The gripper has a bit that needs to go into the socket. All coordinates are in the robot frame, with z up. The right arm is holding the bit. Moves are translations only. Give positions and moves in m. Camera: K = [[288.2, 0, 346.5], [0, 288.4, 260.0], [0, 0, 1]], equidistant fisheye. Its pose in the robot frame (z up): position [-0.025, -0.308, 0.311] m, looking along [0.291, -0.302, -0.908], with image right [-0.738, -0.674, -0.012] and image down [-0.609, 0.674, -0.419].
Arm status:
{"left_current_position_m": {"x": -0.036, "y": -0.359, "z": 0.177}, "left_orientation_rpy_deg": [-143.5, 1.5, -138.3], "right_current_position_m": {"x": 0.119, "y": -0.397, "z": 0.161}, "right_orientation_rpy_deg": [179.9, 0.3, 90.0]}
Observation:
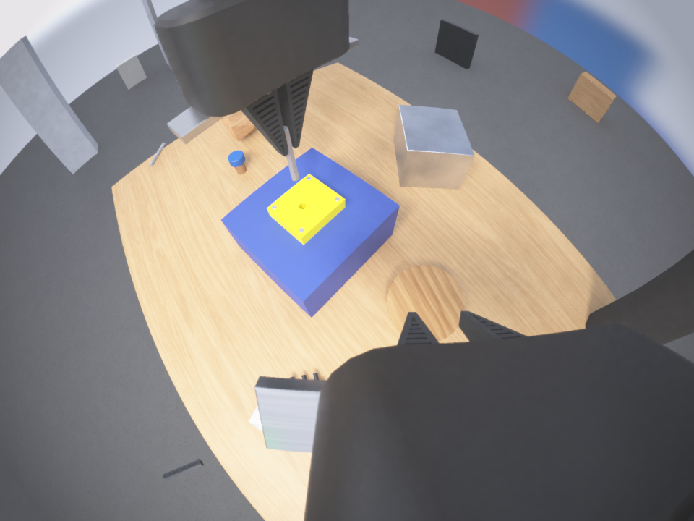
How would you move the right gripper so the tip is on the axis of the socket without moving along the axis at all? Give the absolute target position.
{"x": 0.119, "y": -0.397, "z": 0.161}
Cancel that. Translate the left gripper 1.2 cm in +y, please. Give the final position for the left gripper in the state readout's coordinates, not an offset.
{"x": -0.036, "y": -0.347, "z": 0.177}
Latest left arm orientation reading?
[-143.5, 1.5, -138.3]
